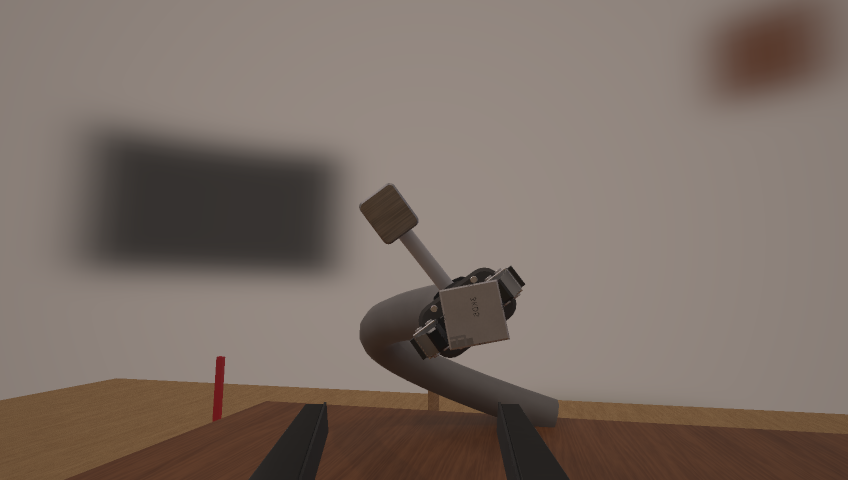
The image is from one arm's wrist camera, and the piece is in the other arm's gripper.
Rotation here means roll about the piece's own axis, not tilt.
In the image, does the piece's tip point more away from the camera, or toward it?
toward
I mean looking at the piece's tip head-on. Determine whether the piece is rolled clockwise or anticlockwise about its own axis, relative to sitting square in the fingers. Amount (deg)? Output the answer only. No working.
clockwise, 25 degrees
